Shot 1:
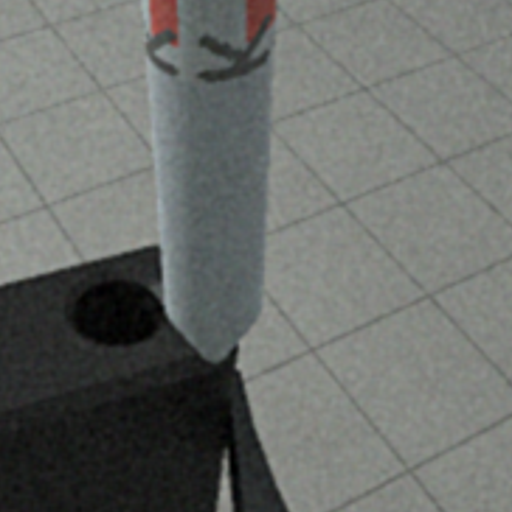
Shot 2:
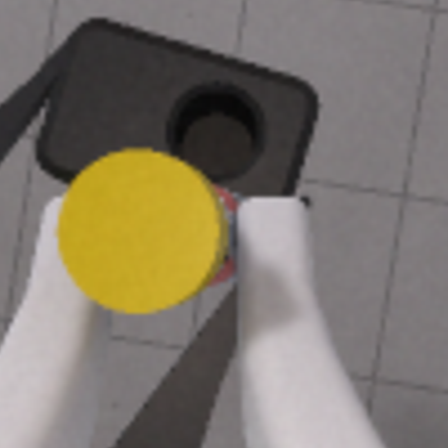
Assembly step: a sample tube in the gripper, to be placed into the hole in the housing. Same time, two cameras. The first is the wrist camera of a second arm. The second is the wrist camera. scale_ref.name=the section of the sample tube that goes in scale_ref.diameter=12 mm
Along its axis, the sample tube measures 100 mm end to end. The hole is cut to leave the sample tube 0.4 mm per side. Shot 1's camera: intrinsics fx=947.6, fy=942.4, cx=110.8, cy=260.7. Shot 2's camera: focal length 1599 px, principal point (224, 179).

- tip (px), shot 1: (214, 353)
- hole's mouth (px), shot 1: (118, 305)
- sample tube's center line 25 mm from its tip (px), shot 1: (212, 222)
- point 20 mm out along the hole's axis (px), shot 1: (117, 199)
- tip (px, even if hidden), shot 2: (240, 238)
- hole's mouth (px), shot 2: (216, 132)
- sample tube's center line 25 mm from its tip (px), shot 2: (223, 237)
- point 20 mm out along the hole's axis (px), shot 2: (215, 121)
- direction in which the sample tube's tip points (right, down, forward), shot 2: [0.10, 0.04, 0.99]
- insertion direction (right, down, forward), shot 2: [0.00, 0.04, 1.00]
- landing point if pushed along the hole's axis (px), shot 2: (240, 238)
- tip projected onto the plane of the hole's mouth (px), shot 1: (213, 363)

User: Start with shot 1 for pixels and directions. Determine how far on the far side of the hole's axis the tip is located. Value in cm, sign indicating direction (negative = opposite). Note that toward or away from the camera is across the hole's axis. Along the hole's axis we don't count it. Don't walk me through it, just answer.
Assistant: -1.0

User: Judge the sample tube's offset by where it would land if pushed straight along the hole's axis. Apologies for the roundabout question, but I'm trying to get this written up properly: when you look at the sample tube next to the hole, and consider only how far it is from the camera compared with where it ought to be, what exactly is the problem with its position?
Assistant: It's too close to the camera

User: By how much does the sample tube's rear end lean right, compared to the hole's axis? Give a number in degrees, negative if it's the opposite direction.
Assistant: -4

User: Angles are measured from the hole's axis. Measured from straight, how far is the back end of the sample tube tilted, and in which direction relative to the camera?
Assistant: 4°, toward the camera

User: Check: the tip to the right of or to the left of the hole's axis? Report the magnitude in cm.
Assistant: 1.3 cm right

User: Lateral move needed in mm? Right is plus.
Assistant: -13 mm

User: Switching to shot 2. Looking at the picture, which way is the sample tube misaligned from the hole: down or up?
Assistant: Down

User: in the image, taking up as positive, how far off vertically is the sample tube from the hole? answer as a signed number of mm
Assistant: -16 mm

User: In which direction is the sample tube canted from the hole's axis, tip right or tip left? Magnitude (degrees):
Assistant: 6° right

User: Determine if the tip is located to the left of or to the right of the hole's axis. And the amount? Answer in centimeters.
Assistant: 0.4 cm right
